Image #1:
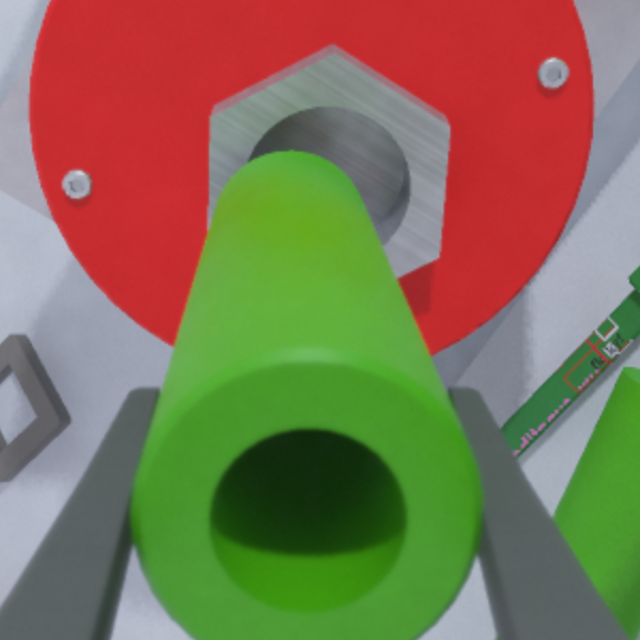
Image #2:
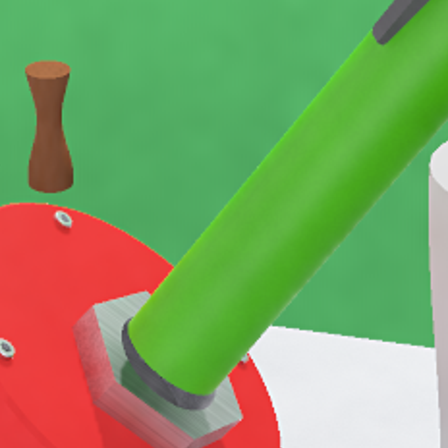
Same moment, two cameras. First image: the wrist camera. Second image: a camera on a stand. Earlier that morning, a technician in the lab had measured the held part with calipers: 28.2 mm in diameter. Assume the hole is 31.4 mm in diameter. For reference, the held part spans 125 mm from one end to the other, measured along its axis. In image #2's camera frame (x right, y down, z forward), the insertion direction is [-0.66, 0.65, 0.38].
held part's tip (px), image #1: [289, 227]
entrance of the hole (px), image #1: [327, 188]
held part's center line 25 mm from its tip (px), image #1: [291, 256]
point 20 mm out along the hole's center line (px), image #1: [329, 222]
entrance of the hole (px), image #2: [169, 362]
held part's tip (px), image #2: [172, 355]
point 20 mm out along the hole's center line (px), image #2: [216, 315]
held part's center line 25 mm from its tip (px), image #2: [231, 286]
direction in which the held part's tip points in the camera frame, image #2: [-0.62, 0.73, 0.27]
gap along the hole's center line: 7.3 mm
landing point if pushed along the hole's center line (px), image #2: [155, 372]
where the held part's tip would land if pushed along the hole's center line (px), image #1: [290, 215]
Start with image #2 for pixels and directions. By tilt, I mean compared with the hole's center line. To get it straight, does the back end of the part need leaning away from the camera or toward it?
Toward the camera
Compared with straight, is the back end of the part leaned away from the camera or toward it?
Away from the camera
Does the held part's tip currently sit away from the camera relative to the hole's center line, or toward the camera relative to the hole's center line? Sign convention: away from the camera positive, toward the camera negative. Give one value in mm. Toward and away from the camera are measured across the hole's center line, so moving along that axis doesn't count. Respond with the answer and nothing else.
-8.6
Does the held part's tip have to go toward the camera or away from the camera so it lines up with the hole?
away
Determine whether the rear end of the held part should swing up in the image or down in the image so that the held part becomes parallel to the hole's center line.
down
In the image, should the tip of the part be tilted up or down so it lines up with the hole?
up
